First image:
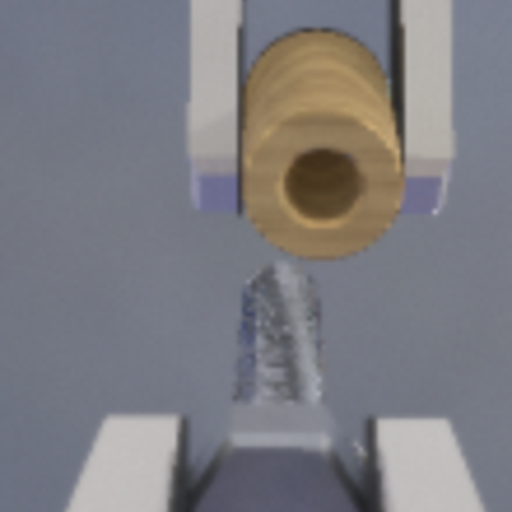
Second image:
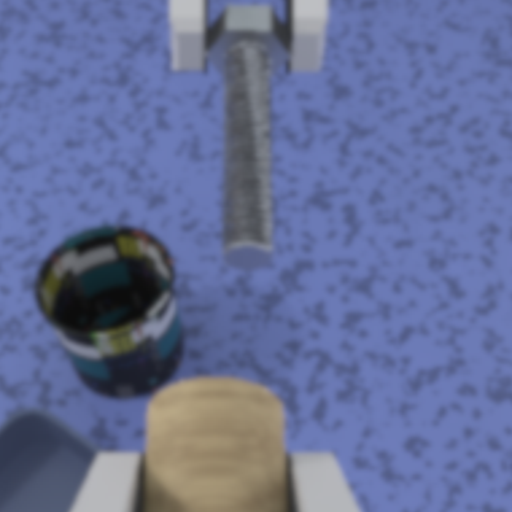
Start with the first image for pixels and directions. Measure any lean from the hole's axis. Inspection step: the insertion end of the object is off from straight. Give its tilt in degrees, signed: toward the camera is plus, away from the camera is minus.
-6°
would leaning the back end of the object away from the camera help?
yes
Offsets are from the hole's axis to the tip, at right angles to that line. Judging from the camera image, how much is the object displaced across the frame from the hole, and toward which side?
4.9 mm toward the left
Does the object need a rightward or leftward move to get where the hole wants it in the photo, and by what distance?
Rightward, 4.9 mm
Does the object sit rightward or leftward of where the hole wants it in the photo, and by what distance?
Leftward, 4.9 mm
